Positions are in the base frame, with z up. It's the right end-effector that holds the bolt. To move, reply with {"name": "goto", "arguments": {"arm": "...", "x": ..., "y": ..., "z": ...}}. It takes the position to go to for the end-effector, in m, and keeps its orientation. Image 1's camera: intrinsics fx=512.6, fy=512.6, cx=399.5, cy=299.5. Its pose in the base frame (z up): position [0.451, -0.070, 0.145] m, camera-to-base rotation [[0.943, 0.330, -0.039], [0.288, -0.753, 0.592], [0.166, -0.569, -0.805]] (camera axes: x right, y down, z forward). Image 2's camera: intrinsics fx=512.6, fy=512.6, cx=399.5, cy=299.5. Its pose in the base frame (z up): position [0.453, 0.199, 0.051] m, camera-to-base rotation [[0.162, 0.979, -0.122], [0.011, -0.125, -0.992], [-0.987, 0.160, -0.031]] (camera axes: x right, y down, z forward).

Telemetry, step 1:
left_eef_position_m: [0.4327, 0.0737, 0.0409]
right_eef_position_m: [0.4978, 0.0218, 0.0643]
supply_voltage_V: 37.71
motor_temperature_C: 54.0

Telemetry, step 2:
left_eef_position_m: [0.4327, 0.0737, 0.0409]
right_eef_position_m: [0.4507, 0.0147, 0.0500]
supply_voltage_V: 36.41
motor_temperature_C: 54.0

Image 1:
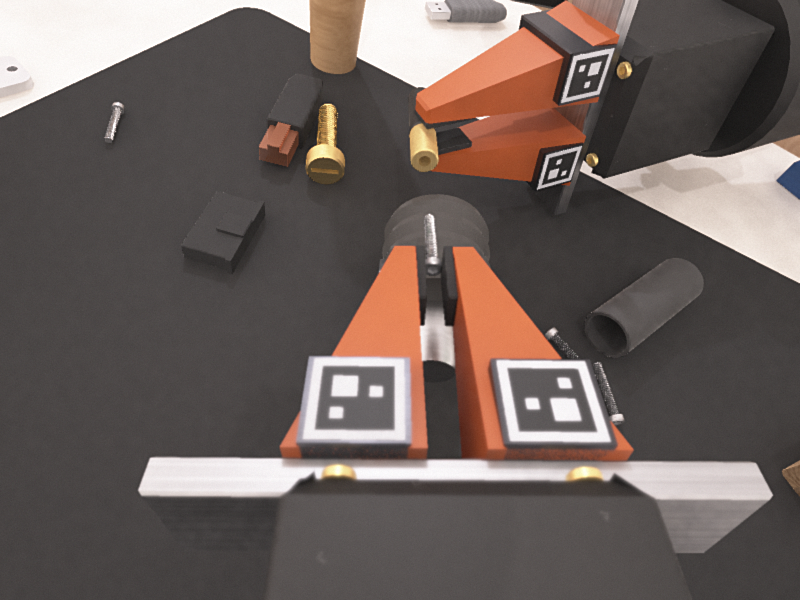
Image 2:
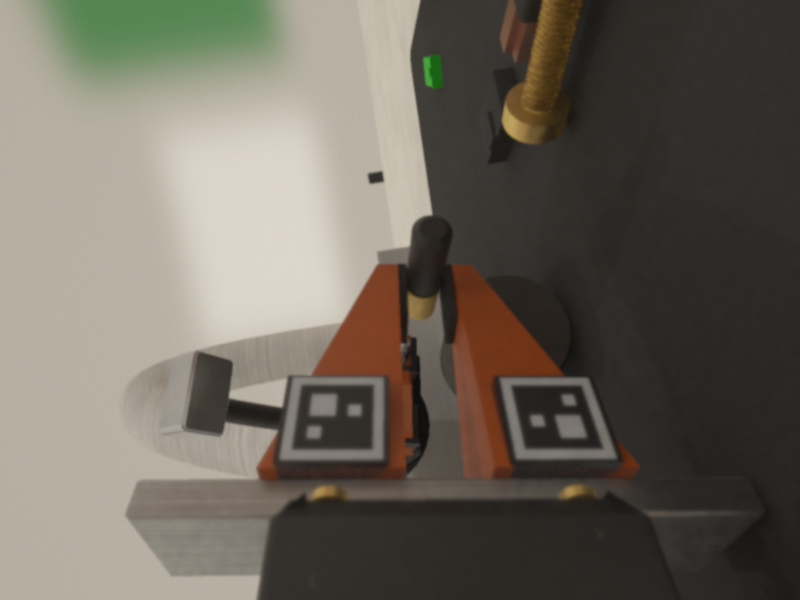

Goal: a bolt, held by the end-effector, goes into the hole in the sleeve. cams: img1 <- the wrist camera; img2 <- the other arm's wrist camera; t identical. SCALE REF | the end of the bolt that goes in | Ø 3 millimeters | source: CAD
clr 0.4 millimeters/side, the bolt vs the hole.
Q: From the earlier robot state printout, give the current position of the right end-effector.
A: [0.4507, 0.0147, 0.0500]
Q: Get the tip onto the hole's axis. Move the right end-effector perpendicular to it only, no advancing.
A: {"name": "goto", "arguments": {"arm": "right", "x": 0.4512, "y": 0.0147, "z": 0.0480}}
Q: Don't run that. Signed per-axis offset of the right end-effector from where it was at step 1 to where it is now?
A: [-0.0471, -0.0071, -0.0143]
